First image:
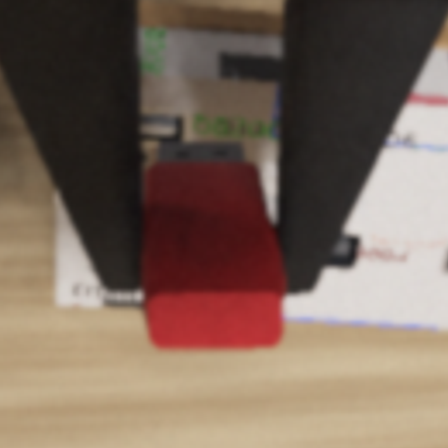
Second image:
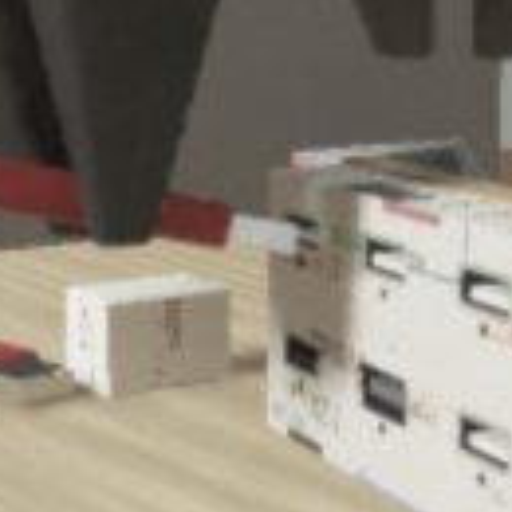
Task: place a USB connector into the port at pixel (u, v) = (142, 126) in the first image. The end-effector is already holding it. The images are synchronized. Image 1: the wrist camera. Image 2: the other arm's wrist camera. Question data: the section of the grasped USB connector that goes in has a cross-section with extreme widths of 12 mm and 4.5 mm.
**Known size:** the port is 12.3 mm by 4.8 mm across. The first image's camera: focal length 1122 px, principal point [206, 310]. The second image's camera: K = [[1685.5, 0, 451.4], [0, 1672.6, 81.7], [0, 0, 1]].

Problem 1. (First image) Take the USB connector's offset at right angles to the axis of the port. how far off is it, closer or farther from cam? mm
closer, 0.9 mm

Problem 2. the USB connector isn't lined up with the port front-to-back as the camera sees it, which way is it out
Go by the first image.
forward, toward the camera

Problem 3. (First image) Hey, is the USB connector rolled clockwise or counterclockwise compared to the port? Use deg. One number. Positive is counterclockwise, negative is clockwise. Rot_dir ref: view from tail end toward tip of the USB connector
4

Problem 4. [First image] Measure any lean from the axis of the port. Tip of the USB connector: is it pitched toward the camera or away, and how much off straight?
Away, 14°

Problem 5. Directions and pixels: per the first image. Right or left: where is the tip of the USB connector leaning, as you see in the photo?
left

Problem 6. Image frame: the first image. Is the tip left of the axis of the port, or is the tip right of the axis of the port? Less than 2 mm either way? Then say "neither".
right
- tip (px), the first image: [200, 155]
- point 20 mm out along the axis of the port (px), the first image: [134, 206]
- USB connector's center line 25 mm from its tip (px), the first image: [206, 223]
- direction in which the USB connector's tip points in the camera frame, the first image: [-0.04, -0.46, 0.89]
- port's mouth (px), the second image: [301, 230]
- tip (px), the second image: [279, 236]
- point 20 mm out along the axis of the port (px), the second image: [187, 240]
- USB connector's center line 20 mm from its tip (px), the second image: [163, 215]
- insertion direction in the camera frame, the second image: [0.86, -0.03, 0.51]
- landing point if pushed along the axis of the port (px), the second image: [325, 232]
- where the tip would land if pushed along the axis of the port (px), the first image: [200, 125]

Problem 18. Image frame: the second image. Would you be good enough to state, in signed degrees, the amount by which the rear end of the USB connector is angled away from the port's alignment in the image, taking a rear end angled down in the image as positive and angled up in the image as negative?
-14°
